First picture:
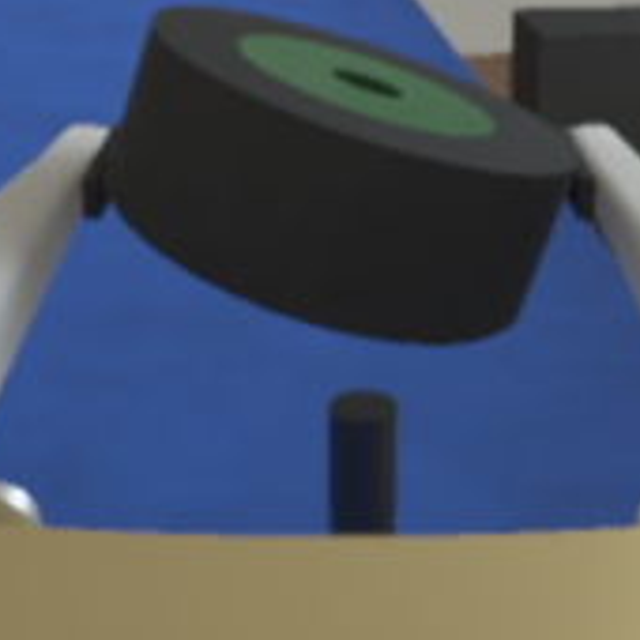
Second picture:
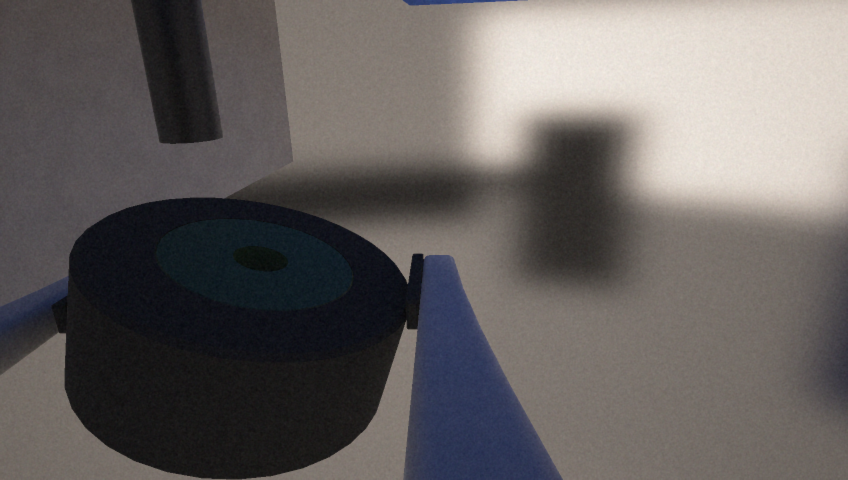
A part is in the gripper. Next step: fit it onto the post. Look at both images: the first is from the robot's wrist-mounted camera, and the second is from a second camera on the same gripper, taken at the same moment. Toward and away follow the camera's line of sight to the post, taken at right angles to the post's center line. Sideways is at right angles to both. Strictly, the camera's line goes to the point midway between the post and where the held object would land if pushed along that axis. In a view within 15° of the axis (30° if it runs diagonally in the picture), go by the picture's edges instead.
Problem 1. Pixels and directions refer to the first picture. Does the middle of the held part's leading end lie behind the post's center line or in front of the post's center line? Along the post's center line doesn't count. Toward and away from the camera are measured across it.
Behind

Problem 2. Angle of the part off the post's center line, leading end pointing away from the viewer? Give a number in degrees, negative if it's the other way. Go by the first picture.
-2

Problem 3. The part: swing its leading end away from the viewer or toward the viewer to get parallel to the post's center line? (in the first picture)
Away
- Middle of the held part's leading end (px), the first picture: [312, 242]
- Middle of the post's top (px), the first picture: [363, 405]
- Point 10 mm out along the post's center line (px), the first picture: [363, 330]
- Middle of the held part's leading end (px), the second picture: [260, 258]
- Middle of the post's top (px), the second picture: [191, 139]
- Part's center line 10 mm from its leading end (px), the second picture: [250, 311]
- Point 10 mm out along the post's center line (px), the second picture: [204, 207]
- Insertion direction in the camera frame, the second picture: [-0.03, -0.94, -0.33]
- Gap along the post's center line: 19.5 mm
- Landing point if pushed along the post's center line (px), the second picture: [242, 134]
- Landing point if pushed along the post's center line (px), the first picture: [313, 391]
